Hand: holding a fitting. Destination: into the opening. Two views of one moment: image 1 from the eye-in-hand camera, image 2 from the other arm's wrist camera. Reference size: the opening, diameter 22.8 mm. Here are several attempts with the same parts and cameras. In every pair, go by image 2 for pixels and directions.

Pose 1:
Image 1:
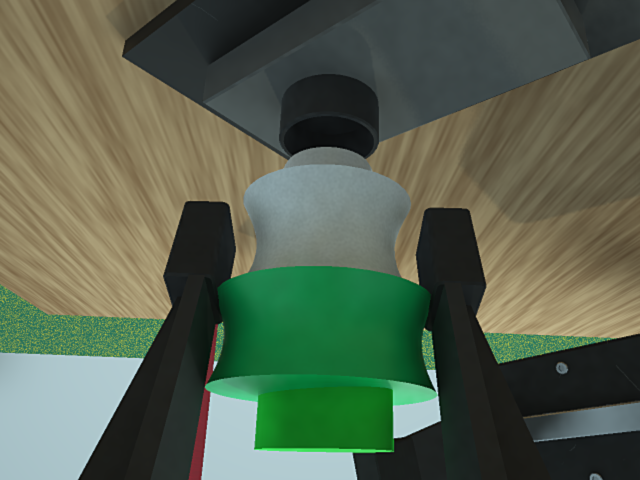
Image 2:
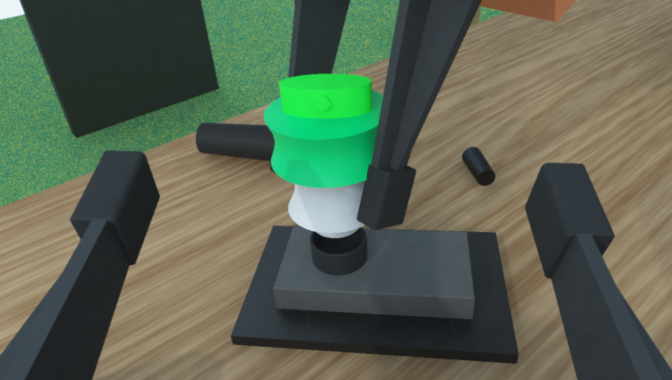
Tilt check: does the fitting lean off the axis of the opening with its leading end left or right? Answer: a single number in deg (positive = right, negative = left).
0
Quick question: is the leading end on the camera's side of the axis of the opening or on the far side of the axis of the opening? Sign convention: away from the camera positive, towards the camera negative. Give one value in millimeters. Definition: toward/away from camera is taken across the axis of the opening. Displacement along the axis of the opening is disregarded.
0.0
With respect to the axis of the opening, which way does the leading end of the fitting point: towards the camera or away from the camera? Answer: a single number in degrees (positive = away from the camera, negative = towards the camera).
0
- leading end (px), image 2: (336, 222)
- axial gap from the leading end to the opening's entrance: 7.8 mm

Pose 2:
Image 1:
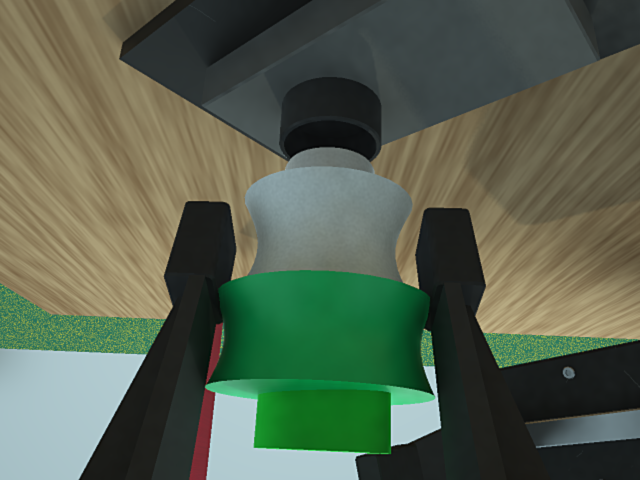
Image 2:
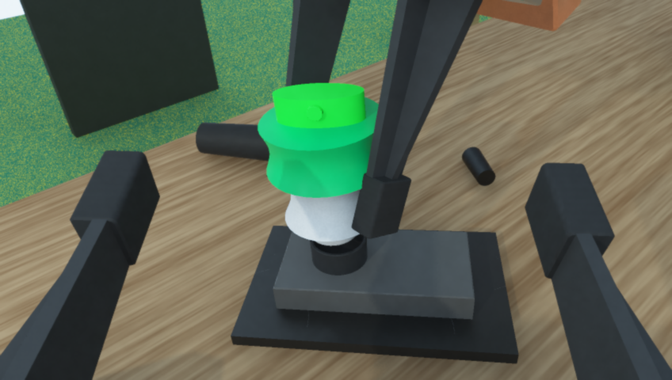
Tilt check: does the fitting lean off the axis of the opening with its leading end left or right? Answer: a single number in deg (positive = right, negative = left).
1
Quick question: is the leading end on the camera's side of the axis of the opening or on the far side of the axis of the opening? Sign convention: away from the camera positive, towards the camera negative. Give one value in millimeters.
-1.3
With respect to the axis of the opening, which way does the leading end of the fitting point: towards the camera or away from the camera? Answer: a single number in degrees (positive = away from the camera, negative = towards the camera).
0
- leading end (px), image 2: (334, 229)
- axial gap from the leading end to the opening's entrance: 5.1 mm

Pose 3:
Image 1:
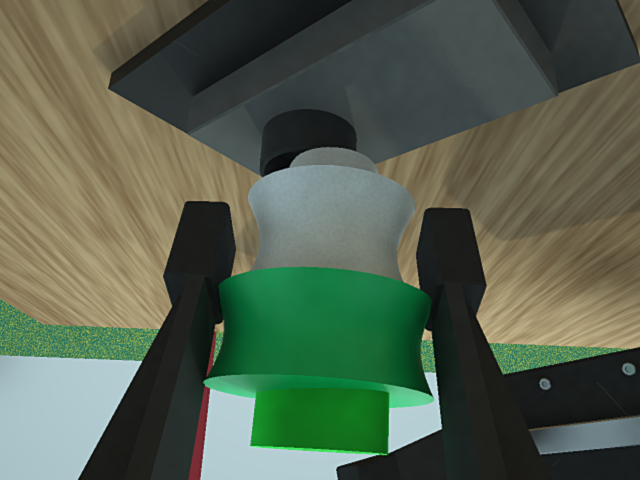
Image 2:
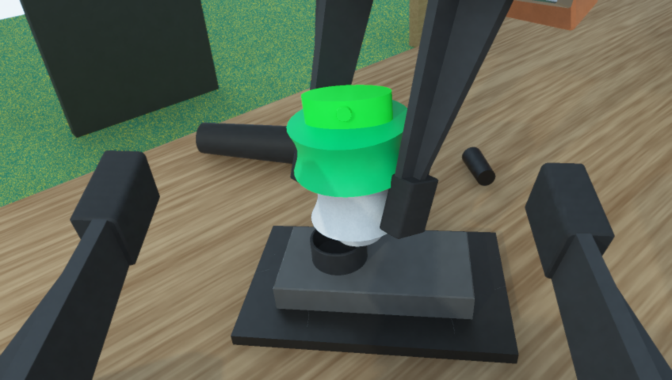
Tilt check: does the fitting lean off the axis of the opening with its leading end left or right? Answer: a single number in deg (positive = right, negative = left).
2
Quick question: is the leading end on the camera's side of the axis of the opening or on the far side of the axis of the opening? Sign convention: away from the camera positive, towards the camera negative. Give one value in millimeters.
-0.4
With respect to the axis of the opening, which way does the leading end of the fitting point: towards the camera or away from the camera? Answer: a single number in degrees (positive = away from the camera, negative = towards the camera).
-1
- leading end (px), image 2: (359, 231)
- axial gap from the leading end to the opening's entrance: 2.6 mm

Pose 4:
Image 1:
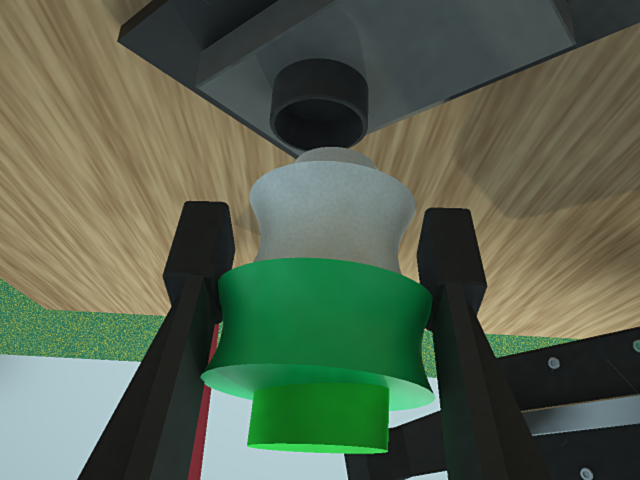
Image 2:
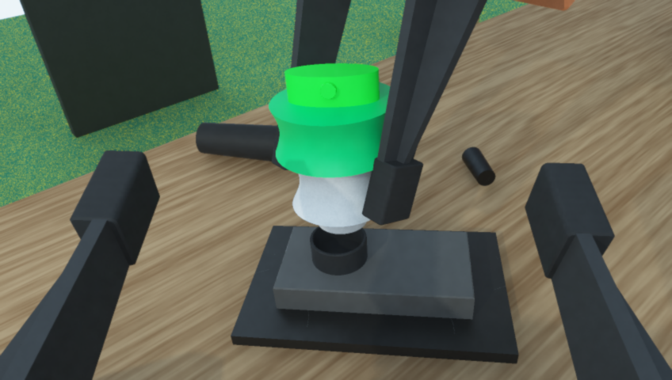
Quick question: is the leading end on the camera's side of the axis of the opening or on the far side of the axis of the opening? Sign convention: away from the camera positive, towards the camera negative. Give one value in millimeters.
-4.1
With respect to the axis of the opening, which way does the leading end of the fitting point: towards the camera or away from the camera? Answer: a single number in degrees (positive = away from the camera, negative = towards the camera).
-3
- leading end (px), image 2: (342, 219)
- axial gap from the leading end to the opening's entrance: 12.4 mm

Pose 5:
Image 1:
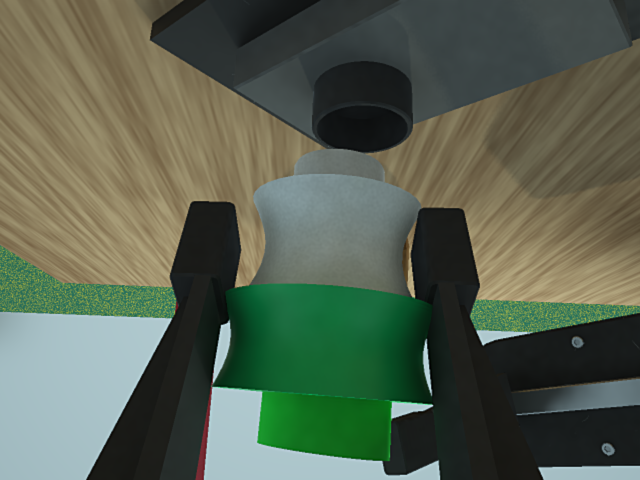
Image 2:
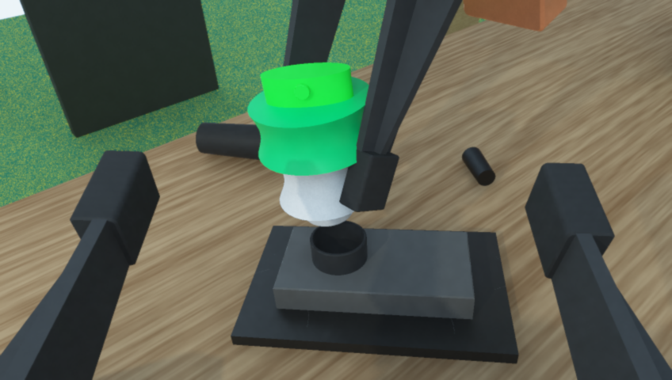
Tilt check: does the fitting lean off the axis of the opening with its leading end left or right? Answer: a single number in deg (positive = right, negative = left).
4
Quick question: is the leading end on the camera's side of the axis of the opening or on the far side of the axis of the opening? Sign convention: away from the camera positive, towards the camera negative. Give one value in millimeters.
4.6
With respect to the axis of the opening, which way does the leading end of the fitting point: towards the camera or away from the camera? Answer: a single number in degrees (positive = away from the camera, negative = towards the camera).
0
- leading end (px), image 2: (329, 211)
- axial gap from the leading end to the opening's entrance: 10.8 mm

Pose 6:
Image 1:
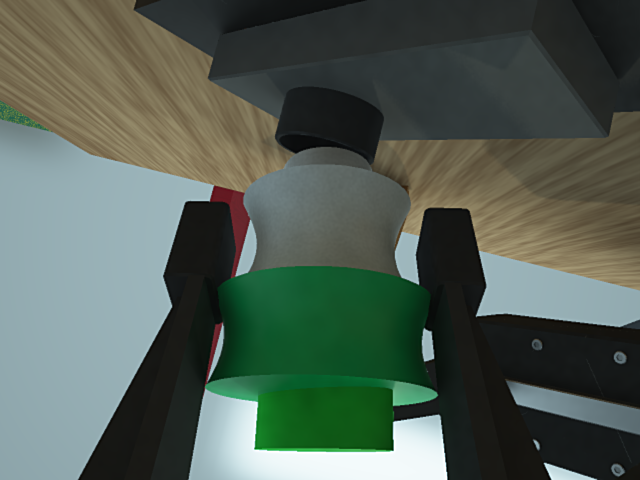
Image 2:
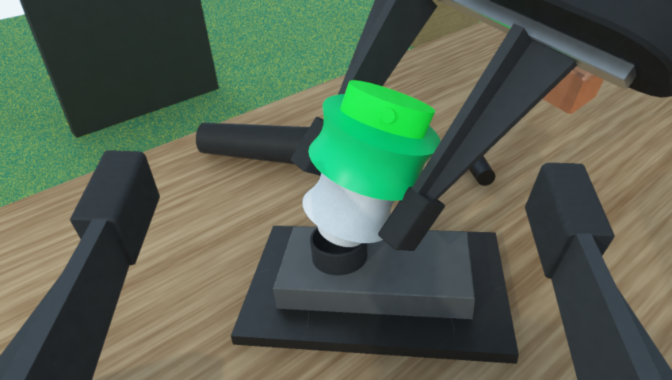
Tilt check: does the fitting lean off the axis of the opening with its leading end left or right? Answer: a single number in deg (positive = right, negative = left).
-21
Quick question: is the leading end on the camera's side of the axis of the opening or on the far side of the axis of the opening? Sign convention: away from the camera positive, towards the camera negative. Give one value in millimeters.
-1.6
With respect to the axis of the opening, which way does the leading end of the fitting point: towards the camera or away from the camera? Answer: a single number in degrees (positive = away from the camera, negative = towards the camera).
-1
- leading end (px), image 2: (340, 231)
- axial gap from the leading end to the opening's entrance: 4.3 mm
